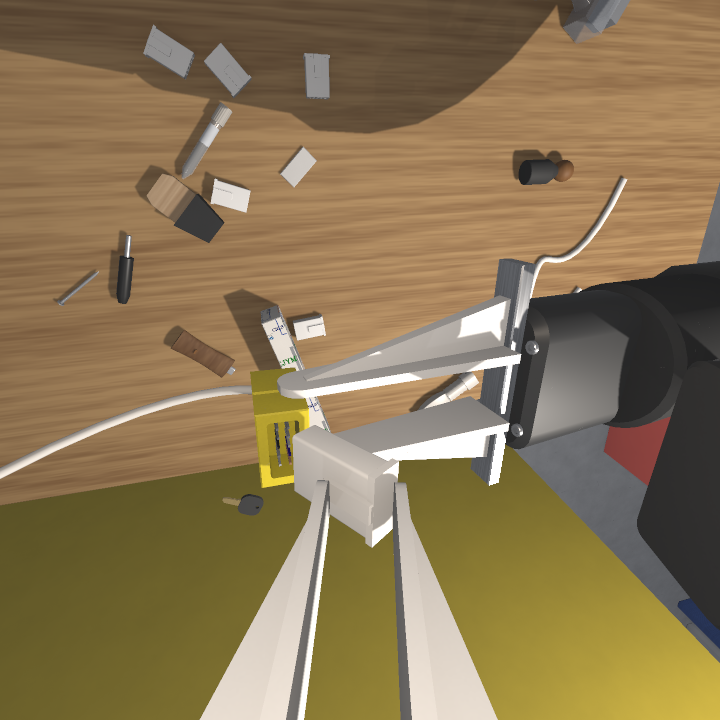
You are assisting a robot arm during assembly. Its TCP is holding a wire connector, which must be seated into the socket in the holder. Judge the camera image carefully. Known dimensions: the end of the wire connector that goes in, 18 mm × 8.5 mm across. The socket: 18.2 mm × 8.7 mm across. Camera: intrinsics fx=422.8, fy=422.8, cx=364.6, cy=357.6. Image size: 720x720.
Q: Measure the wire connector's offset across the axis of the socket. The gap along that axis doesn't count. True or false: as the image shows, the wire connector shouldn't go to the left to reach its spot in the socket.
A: False
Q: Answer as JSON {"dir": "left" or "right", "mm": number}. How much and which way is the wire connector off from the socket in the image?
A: {"dir": "right", "mm": 4.8}
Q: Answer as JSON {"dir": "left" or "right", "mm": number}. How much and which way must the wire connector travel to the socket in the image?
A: {"dir": "left", "mm": 4.8}
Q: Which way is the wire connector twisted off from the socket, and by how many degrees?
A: Clockwise, 2°
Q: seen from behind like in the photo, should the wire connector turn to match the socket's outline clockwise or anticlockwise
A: anticlockwise
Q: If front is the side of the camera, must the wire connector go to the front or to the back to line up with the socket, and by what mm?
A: To the front, 1.1 mm.
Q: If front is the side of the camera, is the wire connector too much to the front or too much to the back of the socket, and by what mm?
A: Too much to the back, 1.1 mm.
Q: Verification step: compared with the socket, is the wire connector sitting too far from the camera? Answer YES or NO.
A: YES
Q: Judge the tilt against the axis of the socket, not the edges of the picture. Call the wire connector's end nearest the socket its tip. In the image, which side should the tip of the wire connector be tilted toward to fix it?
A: Right
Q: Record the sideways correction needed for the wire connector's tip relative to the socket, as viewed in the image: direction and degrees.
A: Right, 33°
